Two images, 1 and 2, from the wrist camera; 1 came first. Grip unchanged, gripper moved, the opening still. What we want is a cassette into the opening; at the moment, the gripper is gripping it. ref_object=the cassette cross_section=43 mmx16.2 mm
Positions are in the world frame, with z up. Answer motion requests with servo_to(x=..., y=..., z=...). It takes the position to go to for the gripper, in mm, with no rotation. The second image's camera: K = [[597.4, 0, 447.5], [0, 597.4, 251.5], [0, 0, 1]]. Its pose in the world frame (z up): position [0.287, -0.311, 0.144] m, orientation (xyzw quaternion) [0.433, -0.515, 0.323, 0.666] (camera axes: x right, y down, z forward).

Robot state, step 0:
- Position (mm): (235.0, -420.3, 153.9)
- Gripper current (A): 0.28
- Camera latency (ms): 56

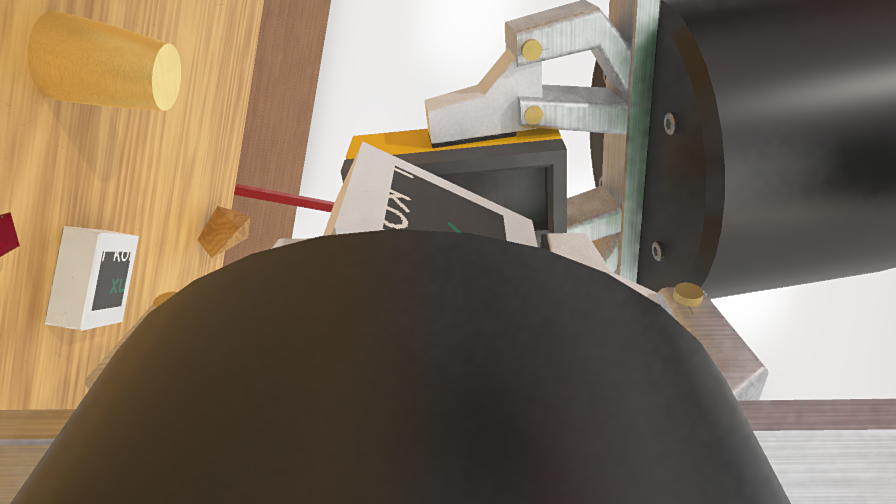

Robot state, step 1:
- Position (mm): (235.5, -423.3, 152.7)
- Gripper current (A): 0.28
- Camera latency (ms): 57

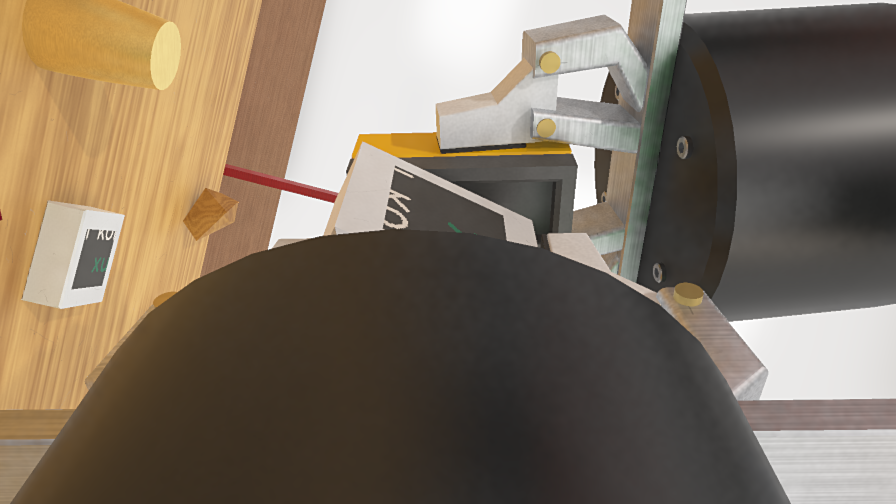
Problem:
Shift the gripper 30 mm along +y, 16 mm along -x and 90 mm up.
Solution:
servo_to(x=219.5, y=-393.3, z=242.7)

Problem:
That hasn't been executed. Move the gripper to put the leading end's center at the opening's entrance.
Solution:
servo_to(x=233.9, y=-426.1, z=159.9)

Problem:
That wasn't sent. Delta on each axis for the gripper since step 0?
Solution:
(0.5, -3.0, -1.2)

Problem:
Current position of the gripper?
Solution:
(235.5, -423.3, 152.7)
